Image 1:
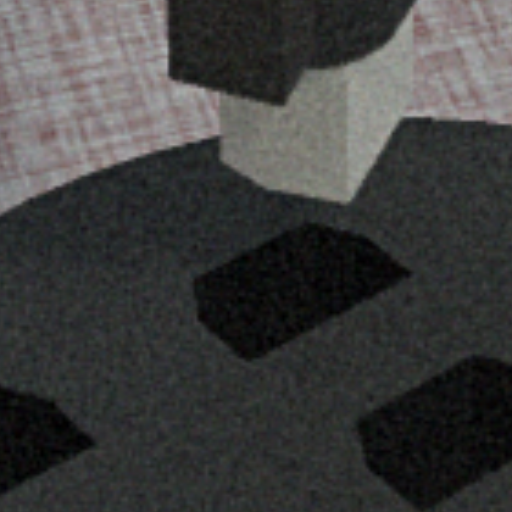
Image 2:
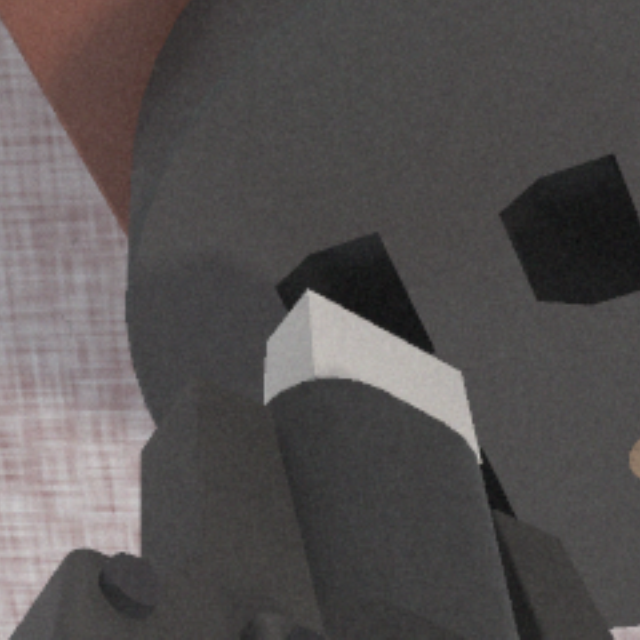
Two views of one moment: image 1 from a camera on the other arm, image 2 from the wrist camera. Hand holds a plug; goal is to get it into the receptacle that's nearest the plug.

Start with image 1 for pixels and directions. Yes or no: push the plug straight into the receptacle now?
No. Tilt the plug's tail end 5° left and 3° towards the camera, pivoting on its tip. Twist it 35° clockwise, as seen from its tail end. Move the plug 4.1 mm left and 2.6 mm towards the camera. Then guide it straight in.
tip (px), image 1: [314, 138]
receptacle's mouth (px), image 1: [290, 284]
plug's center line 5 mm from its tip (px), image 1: [313, 94]
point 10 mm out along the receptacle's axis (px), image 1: [280, 204]
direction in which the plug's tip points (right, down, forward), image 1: [-0.03, 0.82, 0.58]
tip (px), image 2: [349, 371]
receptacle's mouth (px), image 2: [351, 311]
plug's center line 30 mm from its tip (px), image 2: [372, 574]
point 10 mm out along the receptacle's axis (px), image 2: [360, 367]
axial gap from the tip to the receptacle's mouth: 15.6 mm
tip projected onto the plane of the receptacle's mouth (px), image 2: [336, 282]
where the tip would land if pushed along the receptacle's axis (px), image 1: [329, 262]
